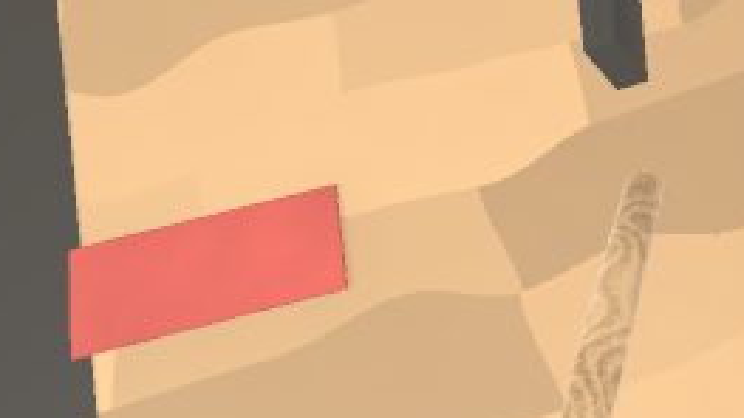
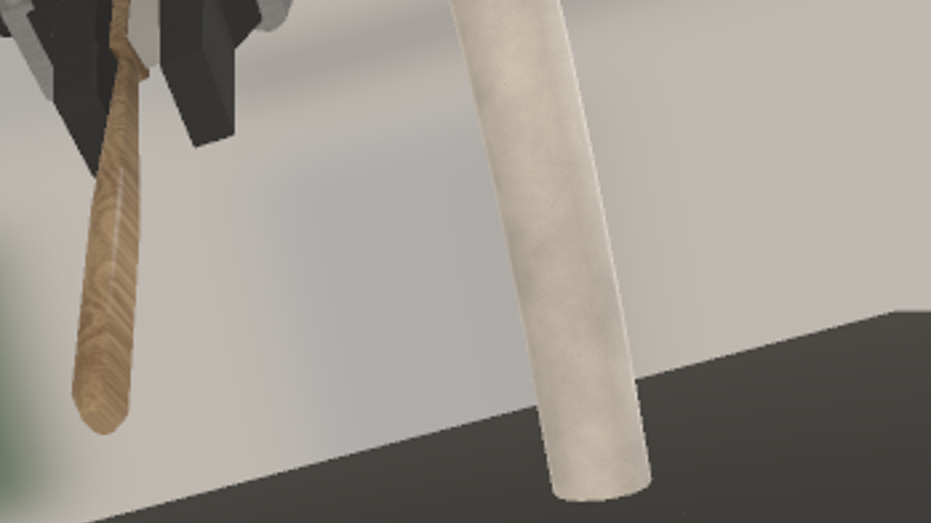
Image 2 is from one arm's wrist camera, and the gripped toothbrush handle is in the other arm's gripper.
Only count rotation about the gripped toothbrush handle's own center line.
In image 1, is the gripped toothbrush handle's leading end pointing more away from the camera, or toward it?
Away
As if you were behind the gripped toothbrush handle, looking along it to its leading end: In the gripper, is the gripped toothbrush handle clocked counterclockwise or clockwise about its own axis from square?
Clockwise
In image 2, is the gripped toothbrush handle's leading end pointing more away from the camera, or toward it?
Toward
